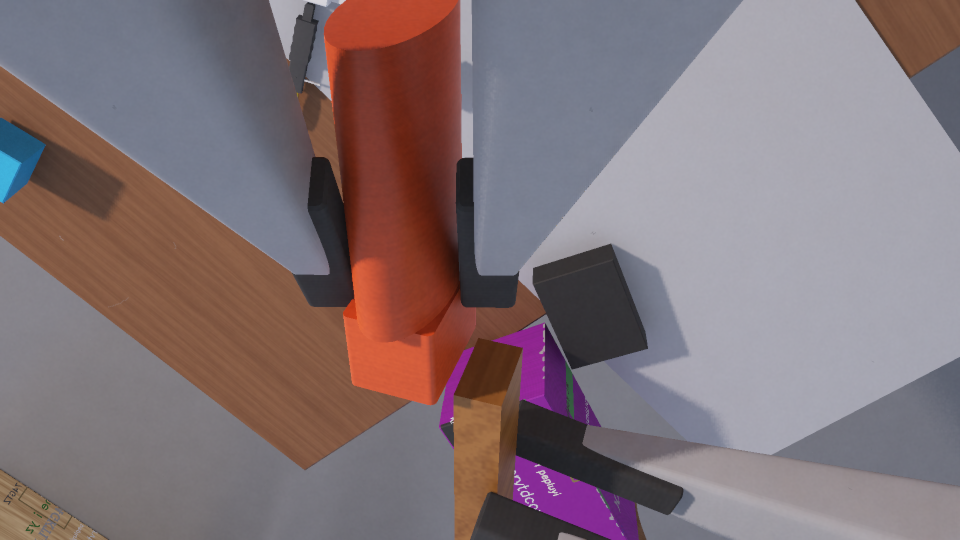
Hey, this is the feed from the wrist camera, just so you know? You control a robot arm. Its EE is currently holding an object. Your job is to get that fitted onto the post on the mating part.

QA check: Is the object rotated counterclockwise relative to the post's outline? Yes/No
No

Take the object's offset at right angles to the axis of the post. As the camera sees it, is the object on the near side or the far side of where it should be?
the far side

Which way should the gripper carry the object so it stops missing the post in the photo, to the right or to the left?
It should carry it to the right.

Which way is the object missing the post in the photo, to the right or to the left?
It's missing it to the left.

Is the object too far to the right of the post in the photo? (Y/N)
N

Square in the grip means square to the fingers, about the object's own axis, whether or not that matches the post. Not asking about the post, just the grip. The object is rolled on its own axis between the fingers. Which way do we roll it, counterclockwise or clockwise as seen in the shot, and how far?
Counterclockwise, 18.8°

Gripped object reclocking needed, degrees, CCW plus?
+18.8°
